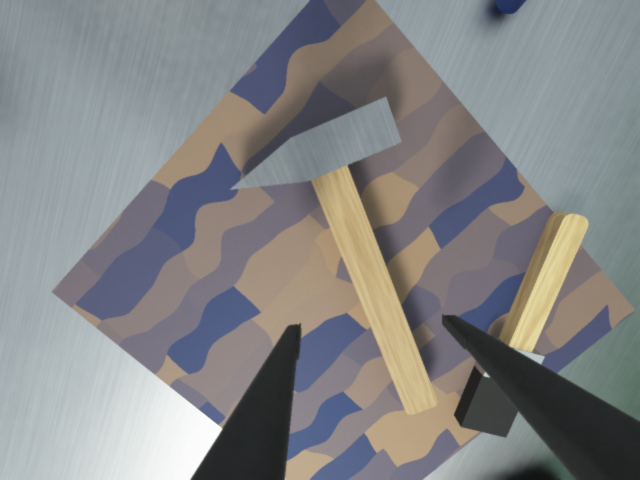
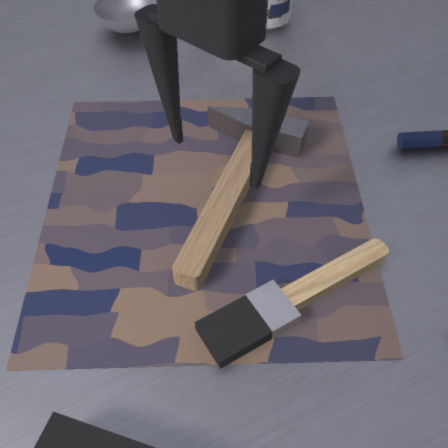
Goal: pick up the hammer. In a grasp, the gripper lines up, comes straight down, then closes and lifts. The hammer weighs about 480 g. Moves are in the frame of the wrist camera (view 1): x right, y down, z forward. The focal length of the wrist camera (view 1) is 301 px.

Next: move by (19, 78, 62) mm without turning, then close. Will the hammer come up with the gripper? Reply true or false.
false

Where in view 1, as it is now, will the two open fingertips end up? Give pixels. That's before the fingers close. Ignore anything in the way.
(331, 406) and (433, 399)

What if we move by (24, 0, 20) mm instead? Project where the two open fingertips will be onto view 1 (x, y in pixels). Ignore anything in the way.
(341, 318) and (467, 310)

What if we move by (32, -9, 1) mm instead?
(359, 310) and (499, 302)
